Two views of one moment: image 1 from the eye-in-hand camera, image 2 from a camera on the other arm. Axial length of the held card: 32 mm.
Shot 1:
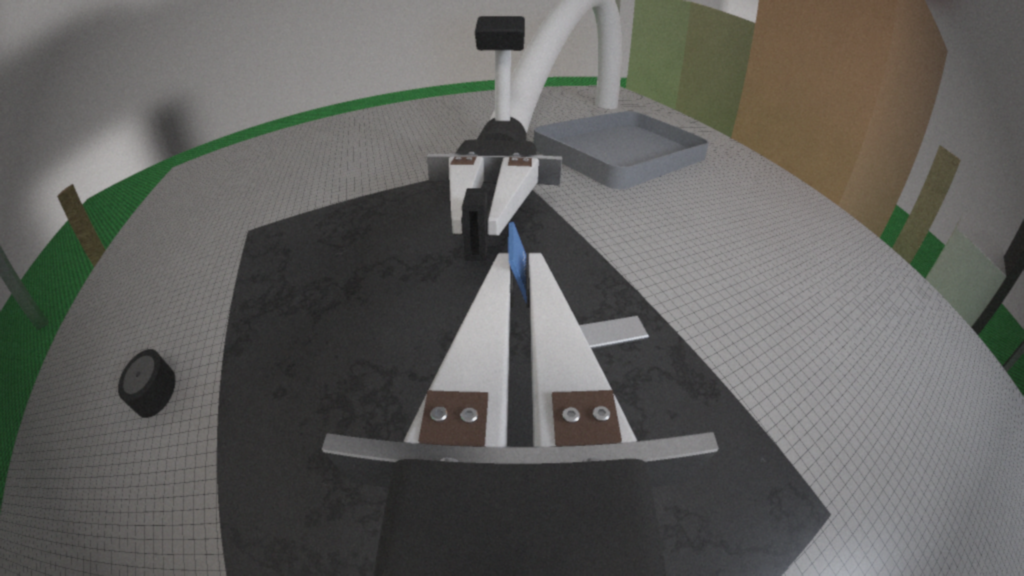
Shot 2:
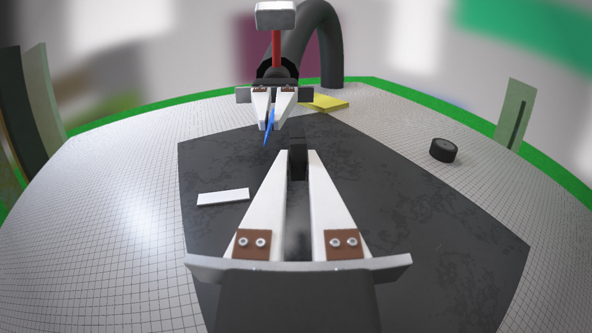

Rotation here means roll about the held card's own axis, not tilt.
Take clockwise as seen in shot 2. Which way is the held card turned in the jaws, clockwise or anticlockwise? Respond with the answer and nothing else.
clockwise
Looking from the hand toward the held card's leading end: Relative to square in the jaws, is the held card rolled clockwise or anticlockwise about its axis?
anticlockwise
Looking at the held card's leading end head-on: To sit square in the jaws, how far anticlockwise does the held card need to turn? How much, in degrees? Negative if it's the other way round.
17.9
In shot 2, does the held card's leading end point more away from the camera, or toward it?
toward
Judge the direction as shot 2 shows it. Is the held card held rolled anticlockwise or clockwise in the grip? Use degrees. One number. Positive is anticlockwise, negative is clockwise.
-17.9
